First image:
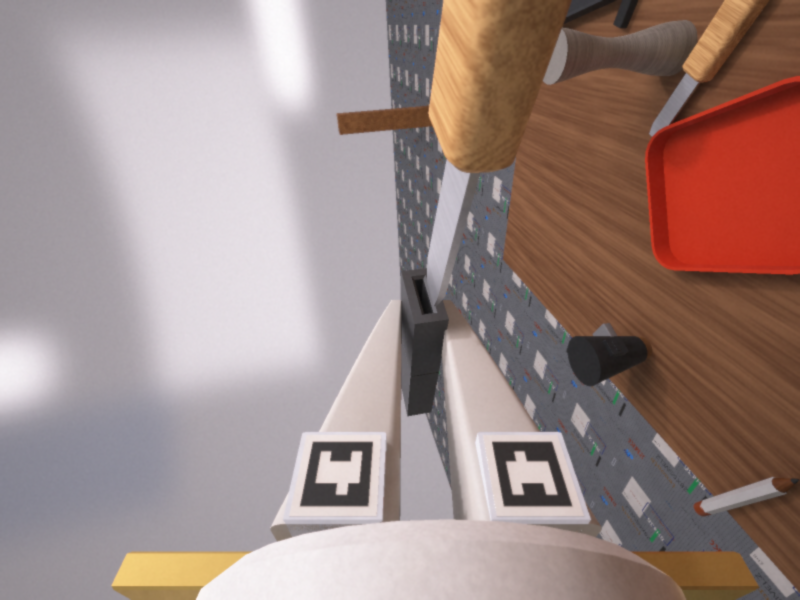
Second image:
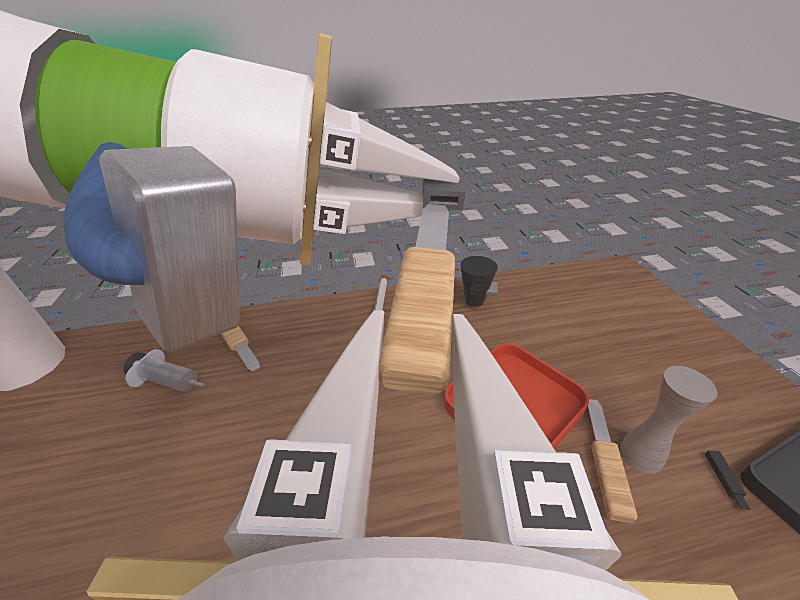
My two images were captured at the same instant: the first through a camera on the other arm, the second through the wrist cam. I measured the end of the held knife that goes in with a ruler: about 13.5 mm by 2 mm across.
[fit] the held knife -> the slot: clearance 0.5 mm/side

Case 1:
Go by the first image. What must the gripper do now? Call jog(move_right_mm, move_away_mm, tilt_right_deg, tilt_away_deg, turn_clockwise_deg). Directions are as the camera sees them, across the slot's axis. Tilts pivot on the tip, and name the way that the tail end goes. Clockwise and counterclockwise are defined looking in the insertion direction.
jog(-2.5, 3.4, -4, 5, 0)
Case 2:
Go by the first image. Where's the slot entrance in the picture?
(423, 293)
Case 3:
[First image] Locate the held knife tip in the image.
(432, 293)
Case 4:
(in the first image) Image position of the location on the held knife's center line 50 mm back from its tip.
(467, 143)
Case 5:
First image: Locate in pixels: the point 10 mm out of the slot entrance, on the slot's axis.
(426, 271)
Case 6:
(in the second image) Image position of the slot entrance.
(443, 200)
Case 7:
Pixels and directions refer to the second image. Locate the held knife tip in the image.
(436, 205)
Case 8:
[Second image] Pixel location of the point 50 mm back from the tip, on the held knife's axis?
(429, 258)
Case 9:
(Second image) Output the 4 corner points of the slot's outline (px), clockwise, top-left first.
(430, 196), (457, 198), (456, 203), (430, 202)
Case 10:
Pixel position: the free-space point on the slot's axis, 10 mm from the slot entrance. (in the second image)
(444, 208)
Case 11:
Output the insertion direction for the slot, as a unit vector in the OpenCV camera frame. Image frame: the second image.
[0.02, -0.61, 0.79]
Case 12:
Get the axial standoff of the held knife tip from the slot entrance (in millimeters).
4.3 mm
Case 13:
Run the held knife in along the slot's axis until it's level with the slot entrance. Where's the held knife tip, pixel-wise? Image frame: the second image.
(436, 202)
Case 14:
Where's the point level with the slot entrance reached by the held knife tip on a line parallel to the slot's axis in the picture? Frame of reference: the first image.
(430, 303)
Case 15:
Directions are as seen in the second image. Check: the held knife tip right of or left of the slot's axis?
Left
